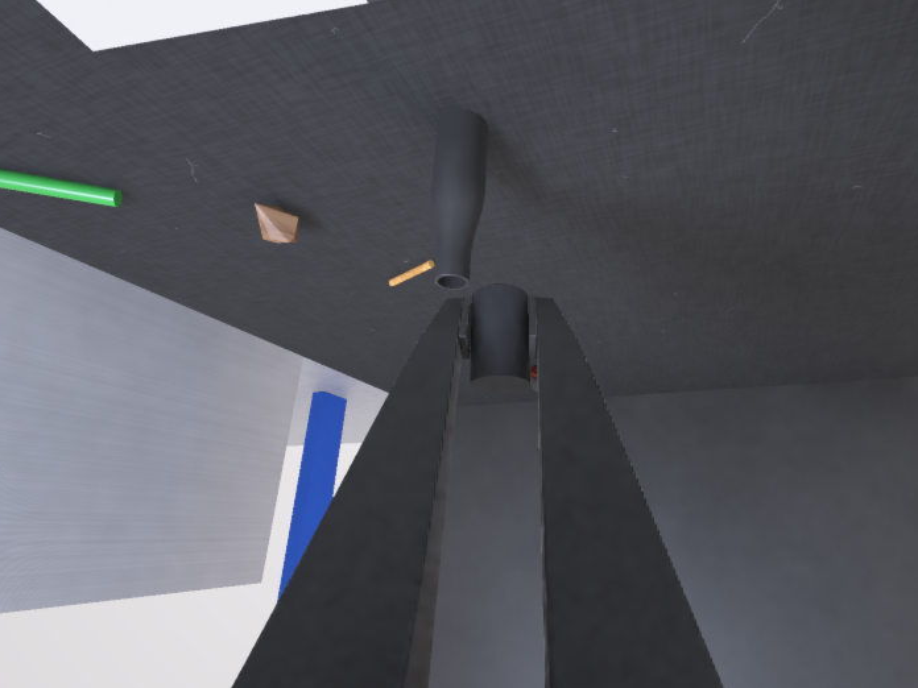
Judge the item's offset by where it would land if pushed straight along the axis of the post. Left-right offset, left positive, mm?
-17 mm

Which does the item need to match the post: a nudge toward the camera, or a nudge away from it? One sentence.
It needs a nudge away from the camera.

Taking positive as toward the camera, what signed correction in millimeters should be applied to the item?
-10 mm

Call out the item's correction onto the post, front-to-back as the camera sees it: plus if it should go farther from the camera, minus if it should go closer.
+10 mm
